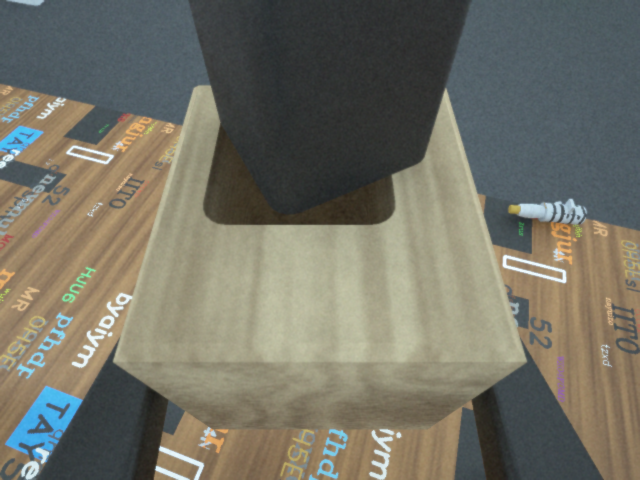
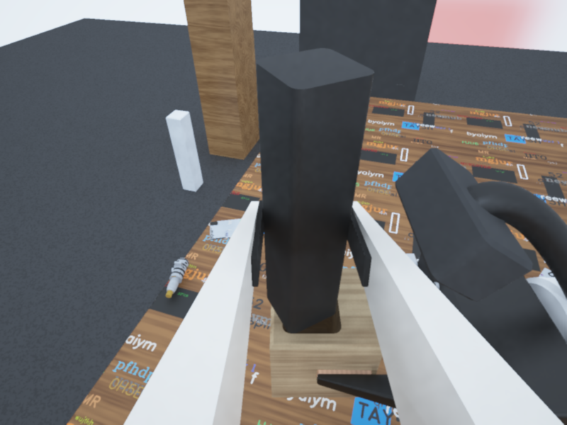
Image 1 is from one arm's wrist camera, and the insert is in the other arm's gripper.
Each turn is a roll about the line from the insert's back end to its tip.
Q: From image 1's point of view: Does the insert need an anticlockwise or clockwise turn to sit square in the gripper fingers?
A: Clockwise

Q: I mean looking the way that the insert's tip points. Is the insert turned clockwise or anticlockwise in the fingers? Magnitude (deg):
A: 28 deg anticlockwise
